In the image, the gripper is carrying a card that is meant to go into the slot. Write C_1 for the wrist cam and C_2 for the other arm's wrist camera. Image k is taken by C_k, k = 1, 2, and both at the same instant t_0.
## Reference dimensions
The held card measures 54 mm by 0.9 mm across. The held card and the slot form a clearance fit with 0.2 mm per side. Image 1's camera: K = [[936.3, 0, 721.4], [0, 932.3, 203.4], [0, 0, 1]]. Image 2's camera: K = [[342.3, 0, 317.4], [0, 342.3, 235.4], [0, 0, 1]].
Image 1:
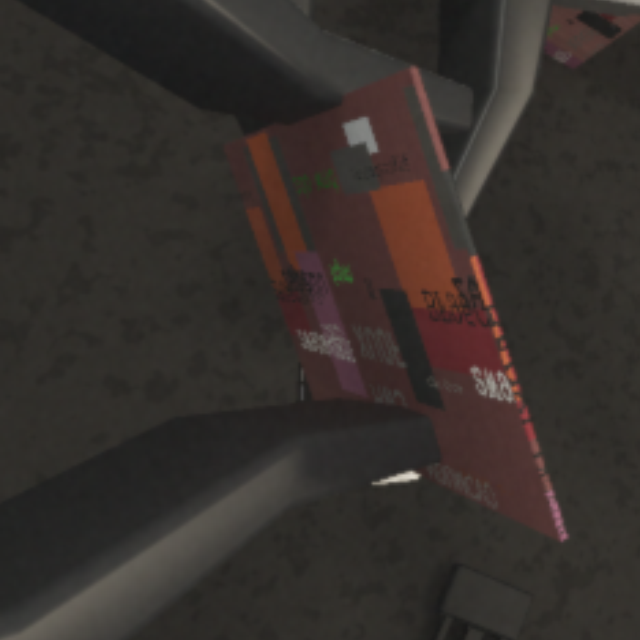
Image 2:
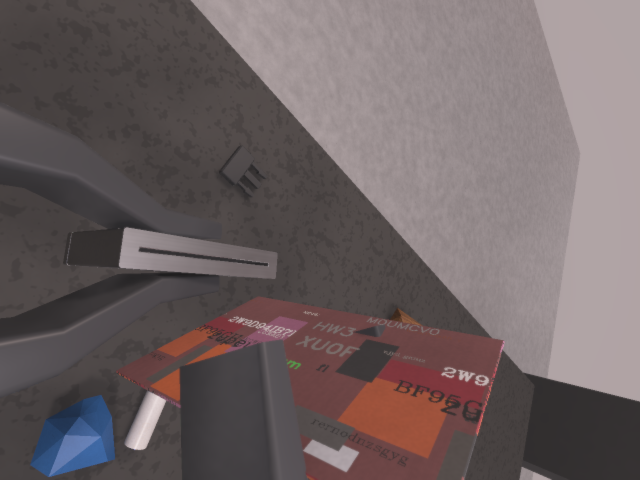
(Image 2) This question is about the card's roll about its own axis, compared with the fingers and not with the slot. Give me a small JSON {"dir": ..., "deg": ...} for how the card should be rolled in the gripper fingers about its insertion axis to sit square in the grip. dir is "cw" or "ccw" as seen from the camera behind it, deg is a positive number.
{"dir": "cw", "deg": 22}
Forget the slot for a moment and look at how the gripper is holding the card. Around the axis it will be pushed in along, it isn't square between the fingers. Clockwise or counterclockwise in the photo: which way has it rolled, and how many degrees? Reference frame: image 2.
counterclockwise, 22 degrees
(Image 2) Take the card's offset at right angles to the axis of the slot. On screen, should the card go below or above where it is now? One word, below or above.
above
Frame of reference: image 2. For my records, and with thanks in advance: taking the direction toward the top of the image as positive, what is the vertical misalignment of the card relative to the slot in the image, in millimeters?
-23.6 mm
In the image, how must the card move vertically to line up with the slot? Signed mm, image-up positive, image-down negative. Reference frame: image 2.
+23.6 mm
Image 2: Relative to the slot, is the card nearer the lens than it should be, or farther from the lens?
Nearer
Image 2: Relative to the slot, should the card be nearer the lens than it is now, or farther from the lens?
Farther
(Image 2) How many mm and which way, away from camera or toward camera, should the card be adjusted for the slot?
2.5 mm away from the camera.
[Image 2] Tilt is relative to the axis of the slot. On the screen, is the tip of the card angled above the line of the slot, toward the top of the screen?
Yes
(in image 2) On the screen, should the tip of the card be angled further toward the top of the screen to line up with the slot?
No
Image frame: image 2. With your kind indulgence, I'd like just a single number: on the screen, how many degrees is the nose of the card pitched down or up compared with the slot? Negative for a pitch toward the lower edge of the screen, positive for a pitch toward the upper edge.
+3°
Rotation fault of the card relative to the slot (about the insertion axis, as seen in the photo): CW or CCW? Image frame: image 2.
CCW
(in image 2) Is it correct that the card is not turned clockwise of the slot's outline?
Yes
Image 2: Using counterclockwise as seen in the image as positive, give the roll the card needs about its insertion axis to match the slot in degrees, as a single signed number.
-22
